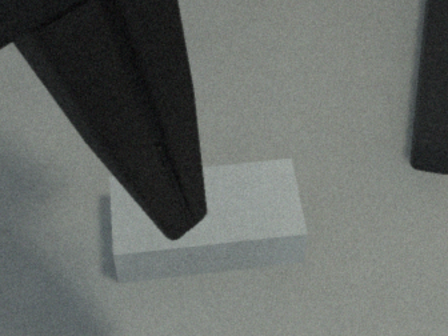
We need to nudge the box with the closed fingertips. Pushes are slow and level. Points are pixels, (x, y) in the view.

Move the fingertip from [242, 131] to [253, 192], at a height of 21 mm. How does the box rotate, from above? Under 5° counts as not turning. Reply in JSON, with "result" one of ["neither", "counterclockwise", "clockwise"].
{"result": "clockwise"}
